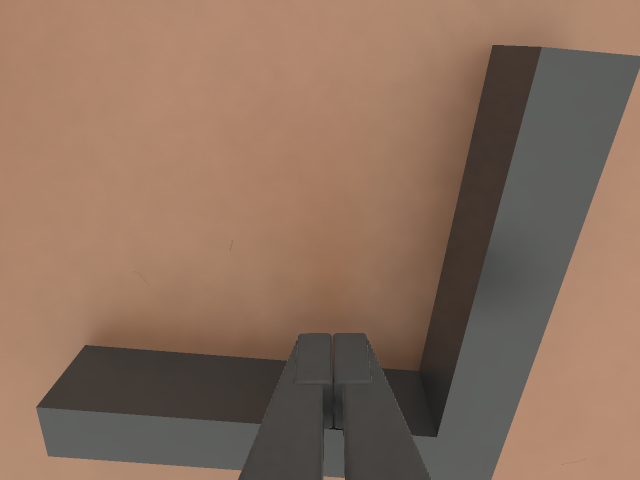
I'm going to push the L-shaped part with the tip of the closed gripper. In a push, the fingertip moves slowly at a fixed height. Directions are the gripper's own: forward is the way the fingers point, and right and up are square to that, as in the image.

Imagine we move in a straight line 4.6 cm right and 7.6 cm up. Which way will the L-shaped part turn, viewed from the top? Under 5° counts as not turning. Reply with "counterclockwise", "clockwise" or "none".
clockwise
